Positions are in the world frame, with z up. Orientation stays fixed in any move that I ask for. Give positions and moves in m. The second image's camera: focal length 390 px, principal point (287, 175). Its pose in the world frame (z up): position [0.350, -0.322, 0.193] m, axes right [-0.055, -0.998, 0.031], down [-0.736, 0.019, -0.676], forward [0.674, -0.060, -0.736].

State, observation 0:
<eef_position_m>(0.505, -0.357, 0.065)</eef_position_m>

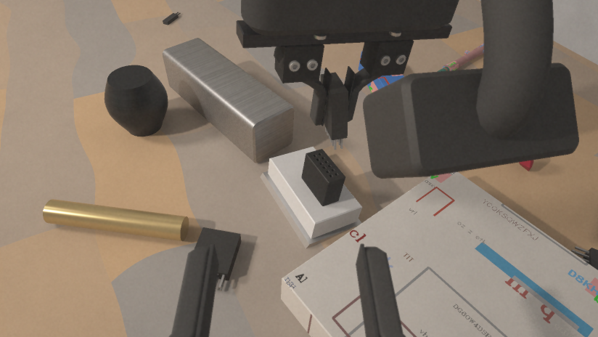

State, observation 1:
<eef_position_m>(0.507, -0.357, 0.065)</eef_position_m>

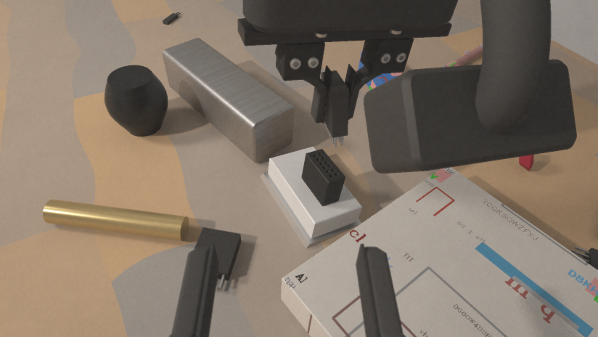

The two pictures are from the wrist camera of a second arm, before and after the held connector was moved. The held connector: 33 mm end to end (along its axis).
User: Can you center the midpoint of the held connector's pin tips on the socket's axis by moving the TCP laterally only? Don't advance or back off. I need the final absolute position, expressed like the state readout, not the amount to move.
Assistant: (0.505, -0.355, 0.065)

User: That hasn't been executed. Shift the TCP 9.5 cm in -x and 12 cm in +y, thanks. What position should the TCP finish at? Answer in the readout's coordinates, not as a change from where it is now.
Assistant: (0.412, -0.237, 0.065)

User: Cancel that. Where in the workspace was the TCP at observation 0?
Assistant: (0.505, -0.357, 0.065)
